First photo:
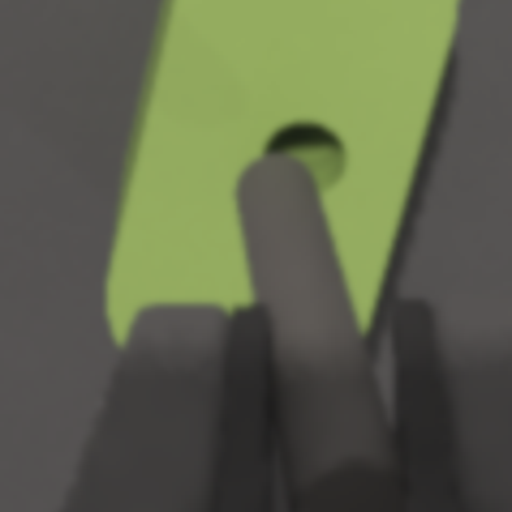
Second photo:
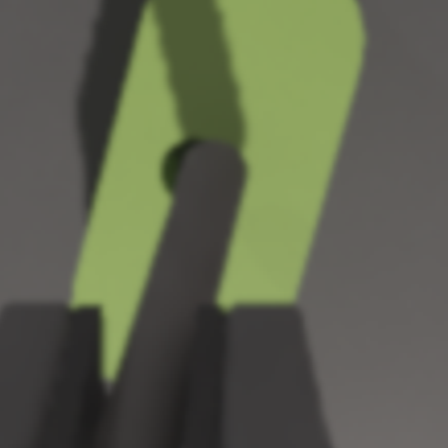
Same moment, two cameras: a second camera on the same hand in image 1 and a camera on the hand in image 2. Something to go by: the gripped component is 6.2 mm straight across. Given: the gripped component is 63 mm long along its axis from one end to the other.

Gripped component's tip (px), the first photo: [276, 191]
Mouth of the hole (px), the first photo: [304, 159]
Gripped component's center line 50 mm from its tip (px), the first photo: [331, 426]
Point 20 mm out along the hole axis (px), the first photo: [306, 284]
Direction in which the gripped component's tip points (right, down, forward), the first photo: [-0.04, -0.20, 0.98]
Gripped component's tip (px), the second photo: [215, 170]
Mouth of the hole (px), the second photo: [194, 172]
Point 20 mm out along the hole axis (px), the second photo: [184, 210]
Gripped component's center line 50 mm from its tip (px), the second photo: [146, 412]
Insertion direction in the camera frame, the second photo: [0.00, -0.23, 0.97]
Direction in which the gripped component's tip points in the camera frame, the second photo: [0.07, -0.42, 0.91]
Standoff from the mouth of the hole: 3.8 mm
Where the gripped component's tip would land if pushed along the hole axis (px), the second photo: [216, 163]
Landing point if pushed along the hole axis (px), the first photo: [276, 169]
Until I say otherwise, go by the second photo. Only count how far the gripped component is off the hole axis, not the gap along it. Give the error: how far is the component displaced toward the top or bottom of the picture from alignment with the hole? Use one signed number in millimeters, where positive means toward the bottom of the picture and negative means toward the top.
-0.8 mm
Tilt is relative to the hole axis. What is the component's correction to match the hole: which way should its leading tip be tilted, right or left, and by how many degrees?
Left, 4 degrees
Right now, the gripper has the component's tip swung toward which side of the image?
Right
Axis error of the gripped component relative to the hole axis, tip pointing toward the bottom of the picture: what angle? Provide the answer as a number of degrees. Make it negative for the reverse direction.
-11
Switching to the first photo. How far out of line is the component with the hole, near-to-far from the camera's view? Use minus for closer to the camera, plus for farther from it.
+0.9 mm
